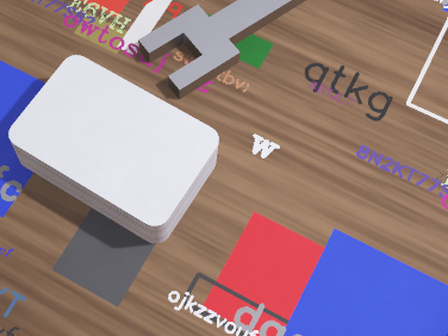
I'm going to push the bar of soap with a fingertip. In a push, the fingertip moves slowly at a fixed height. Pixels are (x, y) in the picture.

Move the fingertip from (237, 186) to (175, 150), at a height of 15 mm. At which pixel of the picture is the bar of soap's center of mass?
(115, 147)

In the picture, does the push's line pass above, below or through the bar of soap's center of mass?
Above it

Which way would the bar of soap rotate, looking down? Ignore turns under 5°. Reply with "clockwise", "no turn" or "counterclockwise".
counterclockwise
